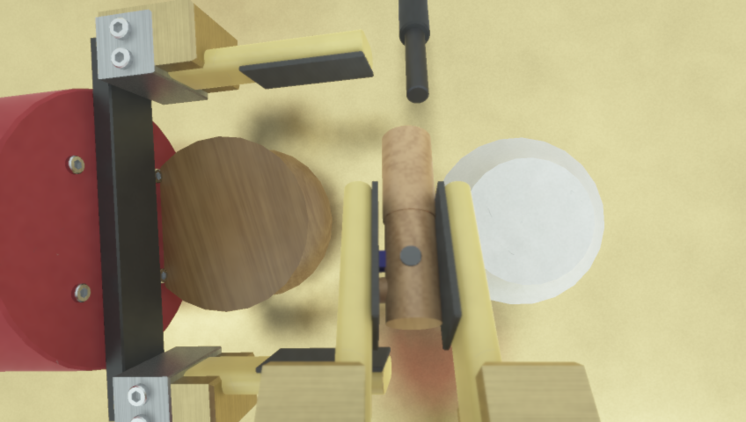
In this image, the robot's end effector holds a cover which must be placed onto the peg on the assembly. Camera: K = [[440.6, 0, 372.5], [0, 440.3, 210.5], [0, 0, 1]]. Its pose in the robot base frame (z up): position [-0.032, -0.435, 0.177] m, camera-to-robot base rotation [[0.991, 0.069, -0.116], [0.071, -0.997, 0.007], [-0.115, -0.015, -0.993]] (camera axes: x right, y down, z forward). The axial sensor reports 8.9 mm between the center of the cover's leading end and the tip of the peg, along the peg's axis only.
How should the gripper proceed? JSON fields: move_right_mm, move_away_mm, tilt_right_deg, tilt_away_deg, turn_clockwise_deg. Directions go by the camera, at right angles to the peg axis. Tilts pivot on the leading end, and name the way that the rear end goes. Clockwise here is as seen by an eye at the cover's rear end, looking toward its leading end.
{"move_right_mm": 3.6, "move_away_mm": -7.3, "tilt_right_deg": 0, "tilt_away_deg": -9, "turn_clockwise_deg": 0}
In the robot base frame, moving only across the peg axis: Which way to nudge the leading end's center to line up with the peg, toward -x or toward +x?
+x
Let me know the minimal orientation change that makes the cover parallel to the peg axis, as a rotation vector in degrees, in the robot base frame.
[-9, -1, 0]
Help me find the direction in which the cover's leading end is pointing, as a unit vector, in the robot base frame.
[-0.11, 0.89, -0.43]
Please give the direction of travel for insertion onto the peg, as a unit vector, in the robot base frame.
[-0.10, 0.82, -0.56]
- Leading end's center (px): (406, 139)
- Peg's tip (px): (417, 95)
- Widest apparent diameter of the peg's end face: 23 px
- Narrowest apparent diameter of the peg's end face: 18 px
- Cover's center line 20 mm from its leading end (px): (408, 205)
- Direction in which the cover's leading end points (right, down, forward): [0.00, -0.89, 0.45]
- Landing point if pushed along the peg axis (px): (405, 117)
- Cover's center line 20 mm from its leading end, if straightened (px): (407, 199)
